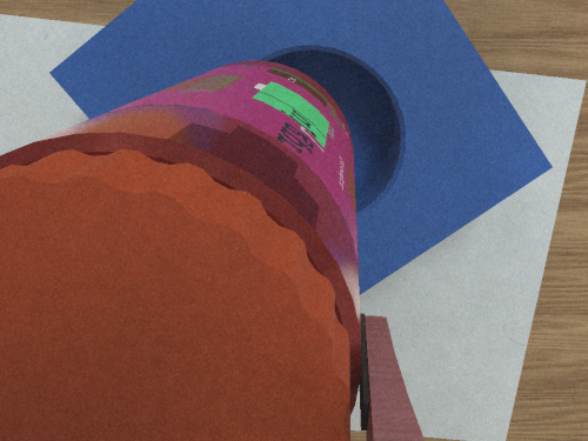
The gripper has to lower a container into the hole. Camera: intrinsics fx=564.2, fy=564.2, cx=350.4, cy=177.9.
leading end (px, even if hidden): (260, 155)
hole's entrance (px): (311, 141)
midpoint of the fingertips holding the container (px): (165, 312)
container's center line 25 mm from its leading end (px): (248, 174)
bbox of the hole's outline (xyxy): [222, 50, 401, 225]
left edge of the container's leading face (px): (172, 155)
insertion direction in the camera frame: [-0.01, -0.28, 0.96]
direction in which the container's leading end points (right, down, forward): [-0.01, -0.28, 0.96]
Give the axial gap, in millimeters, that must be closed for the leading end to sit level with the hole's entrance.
Unclear from nearly end-on: roughly 16 to 41 mm. A side view would settle it.
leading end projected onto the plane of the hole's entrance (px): (272, 134)
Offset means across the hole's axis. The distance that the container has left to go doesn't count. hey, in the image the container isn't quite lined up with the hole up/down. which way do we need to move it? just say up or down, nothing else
down
